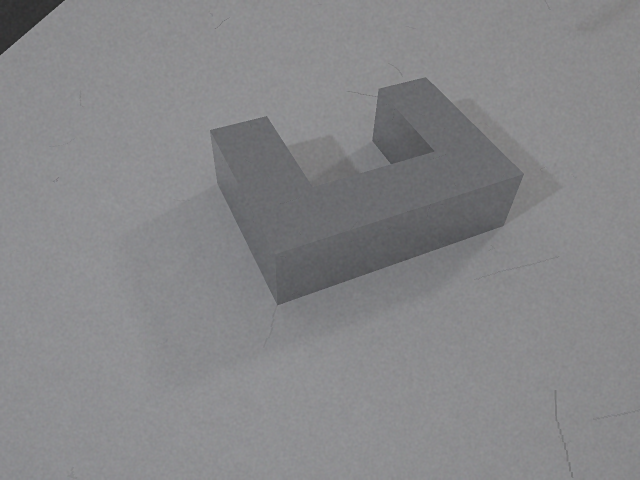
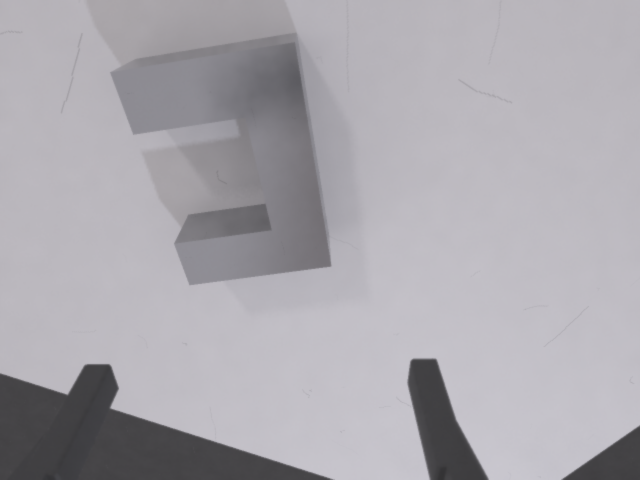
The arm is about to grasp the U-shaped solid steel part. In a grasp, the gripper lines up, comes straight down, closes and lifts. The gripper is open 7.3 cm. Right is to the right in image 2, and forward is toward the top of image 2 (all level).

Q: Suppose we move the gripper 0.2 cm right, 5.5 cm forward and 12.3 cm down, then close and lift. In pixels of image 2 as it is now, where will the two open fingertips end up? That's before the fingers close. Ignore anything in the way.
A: (198, 57) and (372, 56)

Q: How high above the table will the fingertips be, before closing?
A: 0.9 cm

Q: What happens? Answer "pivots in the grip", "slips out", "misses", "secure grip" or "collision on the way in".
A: collision on the way in
